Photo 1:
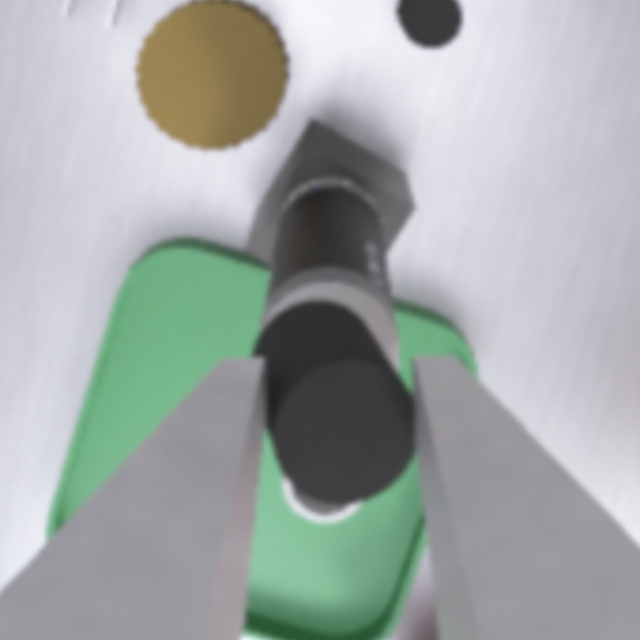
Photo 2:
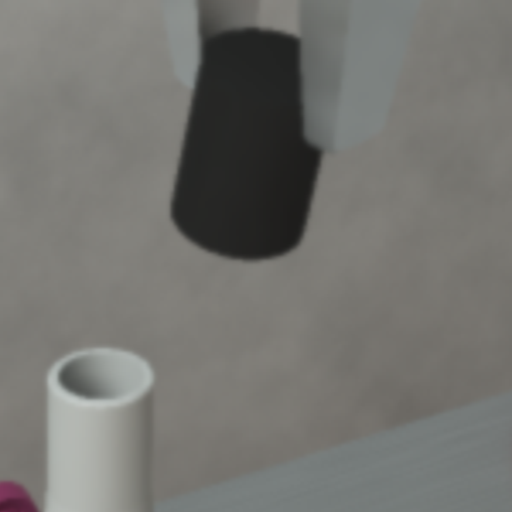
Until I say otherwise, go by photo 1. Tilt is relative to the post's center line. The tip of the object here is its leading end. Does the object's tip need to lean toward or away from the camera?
It needs to lean toward the camera.
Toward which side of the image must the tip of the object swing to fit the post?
Right
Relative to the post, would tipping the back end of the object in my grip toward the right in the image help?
No
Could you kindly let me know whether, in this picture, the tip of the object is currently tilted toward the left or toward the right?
The tip is tilted toward the left.
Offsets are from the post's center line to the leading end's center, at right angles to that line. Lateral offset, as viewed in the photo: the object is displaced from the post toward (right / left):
Left
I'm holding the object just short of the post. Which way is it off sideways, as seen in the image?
Left.
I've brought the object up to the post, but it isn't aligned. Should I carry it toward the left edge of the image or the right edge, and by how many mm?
The right edge, 2.2 mm
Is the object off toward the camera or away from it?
toward
